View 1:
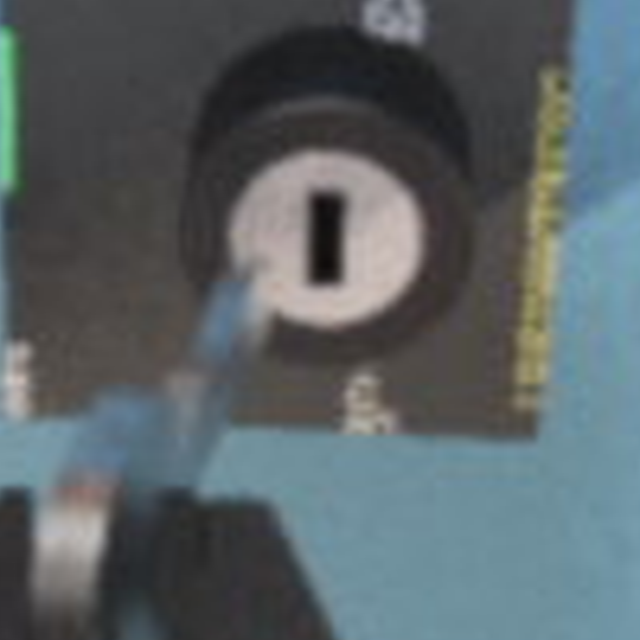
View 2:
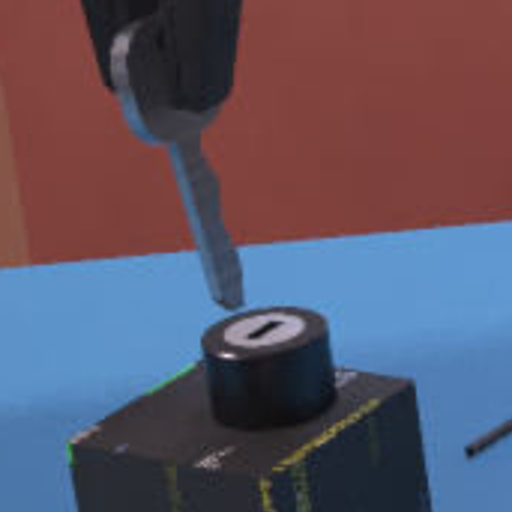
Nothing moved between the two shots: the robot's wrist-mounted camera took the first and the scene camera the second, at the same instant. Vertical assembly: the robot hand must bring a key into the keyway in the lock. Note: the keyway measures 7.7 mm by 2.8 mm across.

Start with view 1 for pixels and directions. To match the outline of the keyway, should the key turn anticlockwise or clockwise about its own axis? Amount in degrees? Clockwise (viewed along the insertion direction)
0°
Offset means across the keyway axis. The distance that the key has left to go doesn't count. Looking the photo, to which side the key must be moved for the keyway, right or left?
Right
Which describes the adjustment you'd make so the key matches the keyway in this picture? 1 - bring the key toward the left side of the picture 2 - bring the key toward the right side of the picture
2
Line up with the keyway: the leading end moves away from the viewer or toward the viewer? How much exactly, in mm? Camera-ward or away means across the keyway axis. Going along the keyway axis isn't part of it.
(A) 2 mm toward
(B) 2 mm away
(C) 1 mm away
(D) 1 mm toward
D
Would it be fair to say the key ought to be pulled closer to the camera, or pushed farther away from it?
pulled
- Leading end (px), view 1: [258, 272]
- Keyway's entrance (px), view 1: [325, 239]
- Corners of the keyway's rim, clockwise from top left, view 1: [307, 188], [348, 190], [343, 288], [303, 287]
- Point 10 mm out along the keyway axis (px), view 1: [321, 305]
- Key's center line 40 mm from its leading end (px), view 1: [112, 578]
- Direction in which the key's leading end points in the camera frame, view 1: [0.26, -0.47, 0.84]
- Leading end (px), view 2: [235, 308]
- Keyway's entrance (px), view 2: [264, 330]
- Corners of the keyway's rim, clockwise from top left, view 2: [242, 338], [271, 320], [285, 322], [256, 340]
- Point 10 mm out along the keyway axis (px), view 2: [255, 275]
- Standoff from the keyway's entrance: 4 mm
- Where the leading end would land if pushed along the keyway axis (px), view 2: [239, 328]
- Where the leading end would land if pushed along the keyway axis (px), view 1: [261, 247]
